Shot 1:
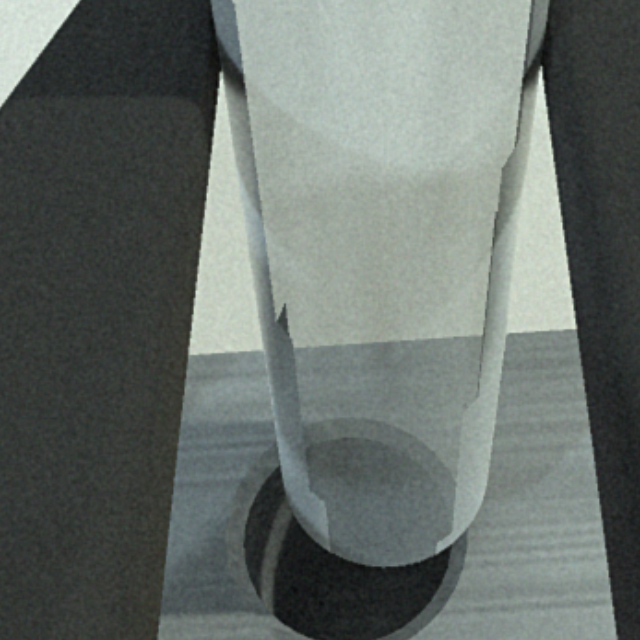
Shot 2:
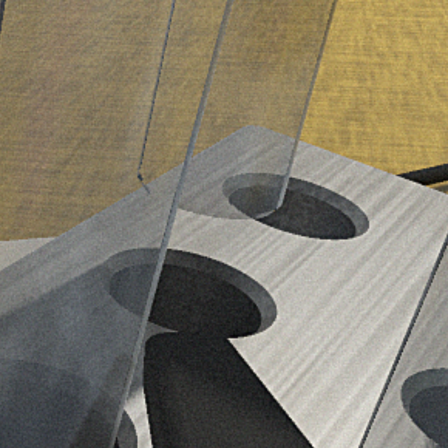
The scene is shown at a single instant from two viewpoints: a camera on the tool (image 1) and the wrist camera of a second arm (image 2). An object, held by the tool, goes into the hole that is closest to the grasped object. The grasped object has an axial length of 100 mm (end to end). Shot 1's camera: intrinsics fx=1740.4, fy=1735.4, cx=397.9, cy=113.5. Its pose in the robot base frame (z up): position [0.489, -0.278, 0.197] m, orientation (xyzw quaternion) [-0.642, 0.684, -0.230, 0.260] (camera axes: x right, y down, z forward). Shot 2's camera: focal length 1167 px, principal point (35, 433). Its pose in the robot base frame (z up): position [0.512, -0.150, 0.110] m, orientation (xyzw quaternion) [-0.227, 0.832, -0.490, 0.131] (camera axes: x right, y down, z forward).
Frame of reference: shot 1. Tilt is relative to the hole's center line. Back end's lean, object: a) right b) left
a
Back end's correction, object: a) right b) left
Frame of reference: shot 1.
b
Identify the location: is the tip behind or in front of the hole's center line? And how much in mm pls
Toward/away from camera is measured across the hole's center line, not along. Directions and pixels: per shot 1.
behind, 2 mm
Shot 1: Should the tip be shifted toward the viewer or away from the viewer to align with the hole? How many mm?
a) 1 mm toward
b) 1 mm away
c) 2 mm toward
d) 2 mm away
c
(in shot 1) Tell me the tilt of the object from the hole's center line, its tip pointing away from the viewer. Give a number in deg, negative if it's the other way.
-3
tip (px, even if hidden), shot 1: (385, 470)
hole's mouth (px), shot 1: (346, 533)
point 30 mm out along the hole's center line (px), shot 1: (314, 421)
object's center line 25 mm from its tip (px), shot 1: (384, 342)
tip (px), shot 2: (207, 194)
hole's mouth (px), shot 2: (188, 290)
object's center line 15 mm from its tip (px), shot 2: (239, 62)
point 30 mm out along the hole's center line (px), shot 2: (262, 33)
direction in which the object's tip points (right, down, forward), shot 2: [-0.16, 0.85, 0.50]
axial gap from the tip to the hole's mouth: 10 mm
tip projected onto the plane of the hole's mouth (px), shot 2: (185, 272)
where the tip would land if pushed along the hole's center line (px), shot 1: (391, 505)
